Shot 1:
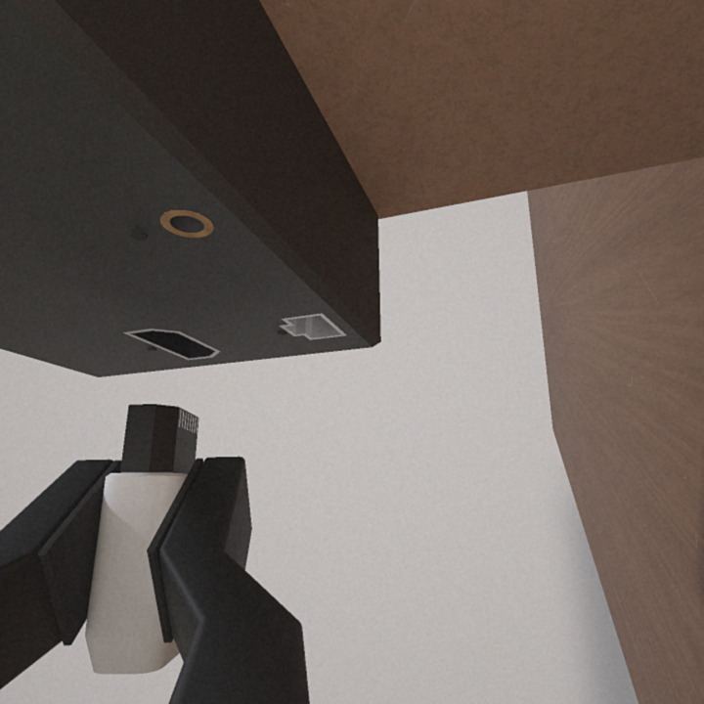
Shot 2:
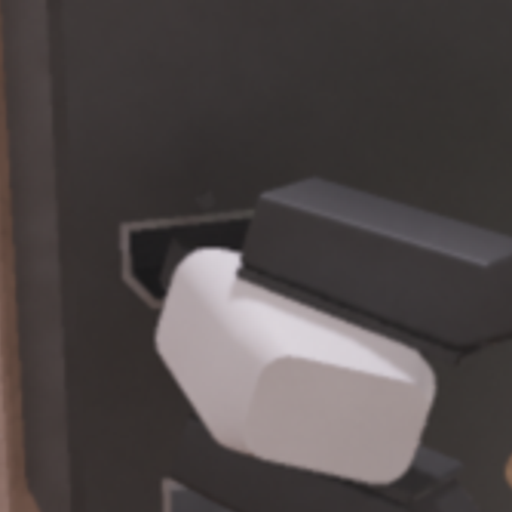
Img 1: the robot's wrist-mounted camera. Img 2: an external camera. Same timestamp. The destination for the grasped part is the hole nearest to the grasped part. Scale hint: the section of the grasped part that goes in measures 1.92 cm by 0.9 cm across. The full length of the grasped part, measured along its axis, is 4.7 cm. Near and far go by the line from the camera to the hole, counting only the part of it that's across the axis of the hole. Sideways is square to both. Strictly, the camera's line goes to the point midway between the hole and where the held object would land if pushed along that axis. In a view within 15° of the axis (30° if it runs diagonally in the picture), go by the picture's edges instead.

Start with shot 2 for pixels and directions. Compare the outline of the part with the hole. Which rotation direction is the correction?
Counterclockwise
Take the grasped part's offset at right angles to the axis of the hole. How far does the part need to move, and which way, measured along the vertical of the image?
1.0 mm toward the bottom
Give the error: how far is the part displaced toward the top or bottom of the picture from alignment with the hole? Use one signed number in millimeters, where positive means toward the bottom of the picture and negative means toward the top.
-1.0 mm
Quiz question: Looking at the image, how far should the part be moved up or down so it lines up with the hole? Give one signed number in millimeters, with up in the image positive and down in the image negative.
-1.0 mm
